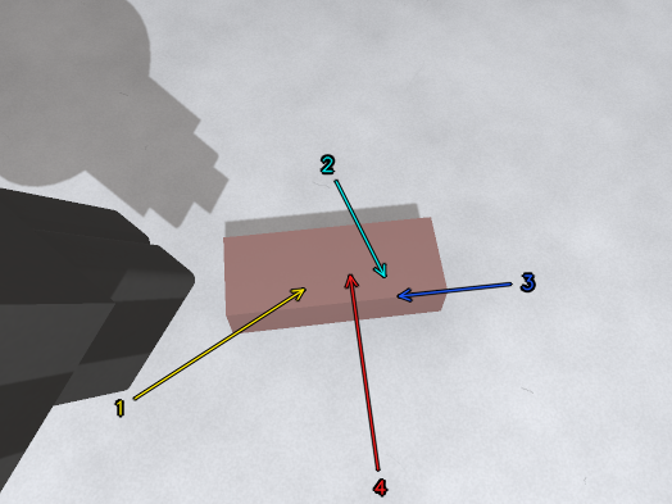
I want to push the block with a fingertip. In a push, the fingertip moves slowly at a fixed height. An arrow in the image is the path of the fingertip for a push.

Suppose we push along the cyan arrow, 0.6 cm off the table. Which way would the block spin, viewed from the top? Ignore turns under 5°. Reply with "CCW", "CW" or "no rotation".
CW
